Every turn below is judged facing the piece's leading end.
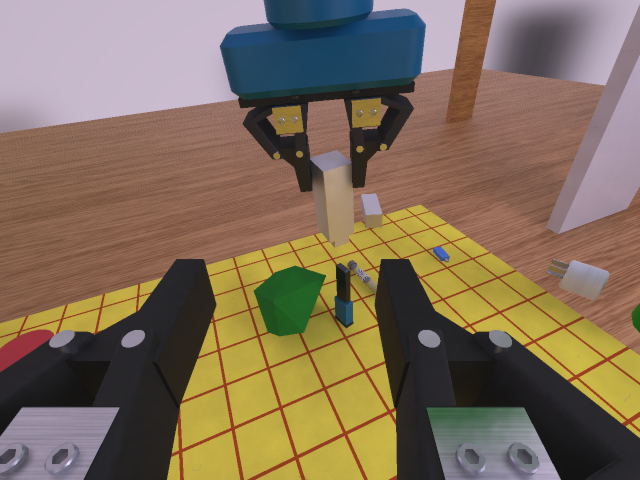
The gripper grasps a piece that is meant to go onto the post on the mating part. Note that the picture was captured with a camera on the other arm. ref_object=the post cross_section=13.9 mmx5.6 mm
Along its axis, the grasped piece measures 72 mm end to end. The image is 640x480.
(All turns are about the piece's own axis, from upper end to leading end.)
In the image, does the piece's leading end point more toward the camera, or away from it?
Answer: Away
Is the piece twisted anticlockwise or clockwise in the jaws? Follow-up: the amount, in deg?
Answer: Clockwise, 25°
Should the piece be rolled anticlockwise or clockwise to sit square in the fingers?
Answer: Anticlockwise
